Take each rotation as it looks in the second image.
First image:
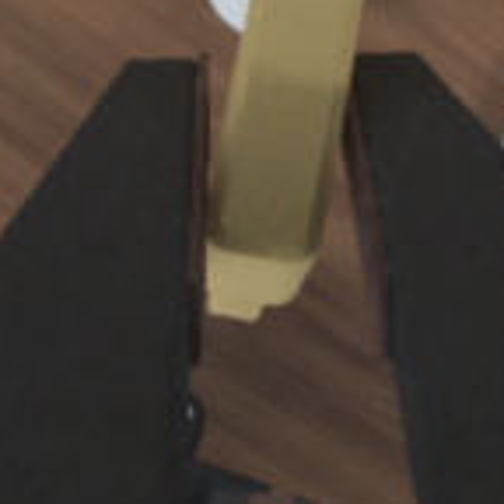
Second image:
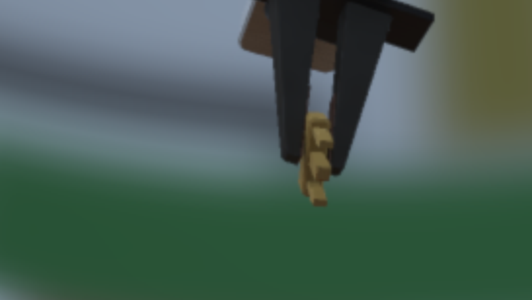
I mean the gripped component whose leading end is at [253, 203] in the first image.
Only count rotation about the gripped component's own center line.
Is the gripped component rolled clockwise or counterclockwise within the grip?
counterclockwise
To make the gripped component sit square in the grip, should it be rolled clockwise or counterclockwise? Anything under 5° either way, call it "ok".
clockwise
